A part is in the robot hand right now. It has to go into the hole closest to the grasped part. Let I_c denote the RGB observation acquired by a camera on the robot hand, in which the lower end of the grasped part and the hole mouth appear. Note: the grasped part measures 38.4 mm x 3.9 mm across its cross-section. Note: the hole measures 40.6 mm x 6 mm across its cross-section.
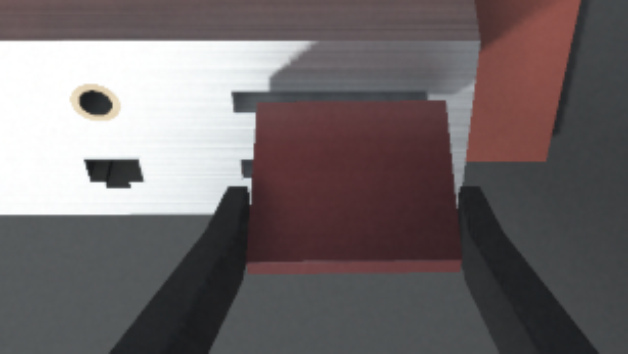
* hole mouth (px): (330, 102)
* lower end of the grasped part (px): (351, 107)
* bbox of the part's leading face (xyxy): [256, 99, 446, 114]
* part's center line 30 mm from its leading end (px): (353, 224)
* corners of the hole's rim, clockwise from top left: (232, 91), (428, 91), (426, 113), (234, 113)
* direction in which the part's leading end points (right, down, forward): [-0.01, -0.80, 0.59]
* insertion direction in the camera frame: [0.00, -0.75, 0.66]
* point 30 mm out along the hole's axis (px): (327, 208)
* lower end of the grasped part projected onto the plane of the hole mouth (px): (351, 95)
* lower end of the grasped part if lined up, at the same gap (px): (330, 114)
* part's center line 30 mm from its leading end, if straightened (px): (351, 215)
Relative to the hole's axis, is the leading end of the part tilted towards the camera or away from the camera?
towards
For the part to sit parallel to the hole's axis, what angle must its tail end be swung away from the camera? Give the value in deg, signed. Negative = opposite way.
-5
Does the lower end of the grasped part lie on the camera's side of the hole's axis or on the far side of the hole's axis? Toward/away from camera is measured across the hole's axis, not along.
camera's side
